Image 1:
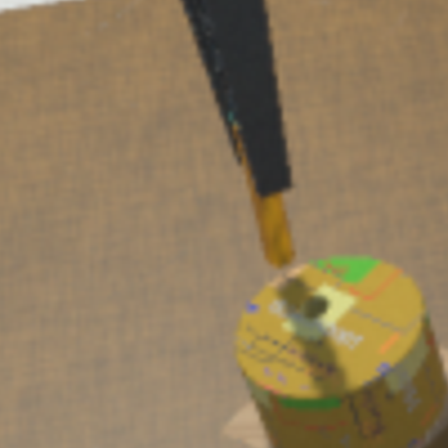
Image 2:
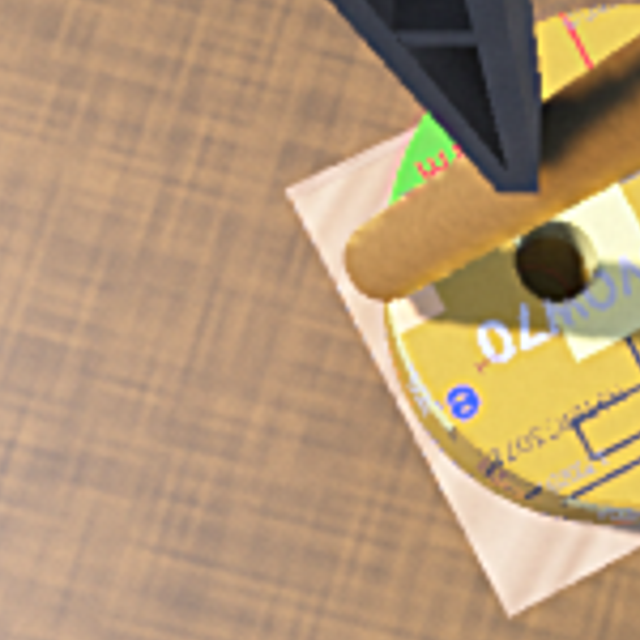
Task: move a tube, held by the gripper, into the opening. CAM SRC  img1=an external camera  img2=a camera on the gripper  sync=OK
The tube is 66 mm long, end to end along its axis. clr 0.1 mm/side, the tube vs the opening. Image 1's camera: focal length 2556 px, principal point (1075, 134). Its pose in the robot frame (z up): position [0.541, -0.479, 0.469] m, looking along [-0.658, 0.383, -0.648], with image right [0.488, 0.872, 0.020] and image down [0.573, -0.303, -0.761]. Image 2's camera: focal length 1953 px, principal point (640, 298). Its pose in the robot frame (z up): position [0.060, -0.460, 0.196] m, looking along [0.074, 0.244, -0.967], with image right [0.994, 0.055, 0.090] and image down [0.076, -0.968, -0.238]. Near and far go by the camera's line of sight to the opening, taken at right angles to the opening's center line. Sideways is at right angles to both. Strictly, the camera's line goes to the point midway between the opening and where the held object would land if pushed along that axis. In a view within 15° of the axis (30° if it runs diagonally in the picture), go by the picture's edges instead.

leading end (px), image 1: (280, 255)
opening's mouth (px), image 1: (313, 306)
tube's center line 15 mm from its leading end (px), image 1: (273, 225)
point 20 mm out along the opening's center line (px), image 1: (294, 251)
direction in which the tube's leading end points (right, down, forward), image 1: [-0.15, 0.51, 0.84]
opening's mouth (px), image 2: (556, 260)
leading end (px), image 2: (384, 260)
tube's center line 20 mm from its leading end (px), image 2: (466, 211)
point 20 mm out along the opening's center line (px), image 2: (580, 213)
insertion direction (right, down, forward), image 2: [-0.13, 0.16, 0.98]
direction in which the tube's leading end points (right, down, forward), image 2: [-0.42, 0.17, 0.89]
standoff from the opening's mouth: 6.0 mm
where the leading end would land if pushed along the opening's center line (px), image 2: (384, 272)
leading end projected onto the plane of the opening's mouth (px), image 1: (285, 271)
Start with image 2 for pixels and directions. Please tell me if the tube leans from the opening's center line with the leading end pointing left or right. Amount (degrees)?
17° left
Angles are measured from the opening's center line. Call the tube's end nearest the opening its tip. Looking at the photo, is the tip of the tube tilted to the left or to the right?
To the left.
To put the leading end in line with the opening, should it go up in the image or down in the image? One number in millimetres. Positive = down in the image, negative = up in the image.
-1.5
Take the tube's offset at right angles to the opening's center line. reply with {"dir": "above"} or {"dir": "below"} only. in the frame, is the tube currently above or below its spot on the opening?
{"dir": "below"}
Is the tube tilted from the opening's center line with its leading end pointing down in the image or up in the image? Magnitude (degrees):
1° down
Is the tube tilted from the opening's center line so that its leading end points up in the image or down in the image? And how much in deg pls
1° down
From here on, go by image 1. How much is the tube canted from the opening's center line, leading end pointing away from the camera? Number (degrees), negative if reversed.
17
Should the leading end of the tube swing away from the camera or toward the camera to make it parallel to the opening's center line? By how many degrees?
17° toward
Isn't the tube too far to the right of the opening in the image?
No
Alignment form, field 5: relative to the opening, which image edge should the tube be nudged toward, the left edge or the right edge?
Right edge
